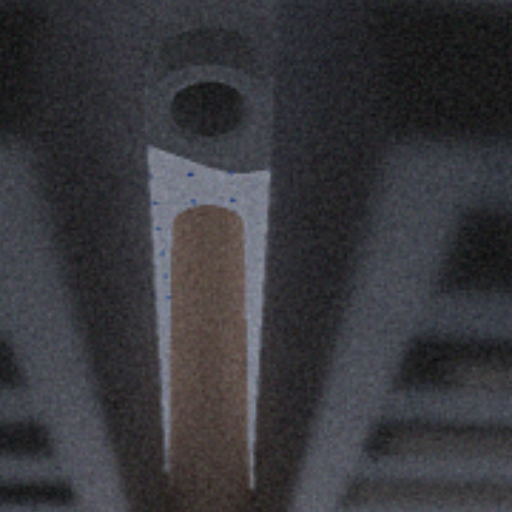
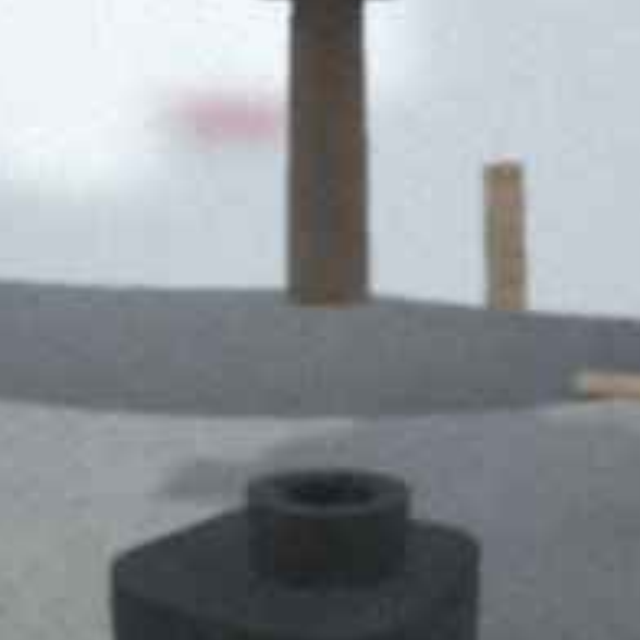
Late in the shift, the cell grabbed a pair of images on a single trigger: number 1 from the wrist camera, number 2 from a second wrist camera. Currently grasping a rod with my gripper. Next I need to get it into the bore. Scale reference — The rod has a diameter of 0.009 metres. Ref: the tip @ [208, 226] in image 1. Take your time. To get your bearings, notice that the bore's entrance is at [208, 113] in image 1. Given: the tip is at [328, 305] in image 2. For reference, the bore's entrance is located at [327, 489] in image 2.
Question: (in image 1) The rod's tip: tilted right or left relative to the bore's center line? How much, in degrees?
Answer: 0 degrees

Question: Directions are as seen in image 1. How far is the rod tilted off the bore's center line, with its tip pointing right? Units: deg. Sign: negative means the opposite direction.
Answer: 0

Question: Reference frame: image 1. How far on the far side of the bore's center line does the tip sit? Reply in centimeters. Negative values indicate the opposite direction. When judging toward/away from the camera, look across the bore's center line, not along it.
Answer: 0.11

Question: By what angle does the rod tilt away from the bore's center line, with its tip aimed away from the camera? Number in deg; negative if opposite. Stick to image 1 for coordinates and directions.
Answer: -6
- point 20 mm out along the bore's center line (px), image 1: [208, 218]
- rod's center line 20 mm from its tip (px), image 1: [208, 366]
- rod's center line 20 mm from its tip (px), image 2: [327, 124]
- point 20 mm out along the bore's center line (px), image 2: [327, 310]
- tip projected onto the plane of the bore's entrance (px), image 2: [328, 486]
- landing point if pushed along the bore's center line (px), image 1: [208, 119]

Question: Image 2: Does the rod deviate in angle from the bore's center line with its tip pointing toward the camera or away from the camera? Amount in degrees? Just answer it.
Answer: 6 degrees toward

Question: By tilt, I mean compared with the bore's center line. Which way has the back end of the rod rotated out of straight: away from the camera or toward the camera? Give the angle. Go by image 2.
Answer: Away from the camera, 6°
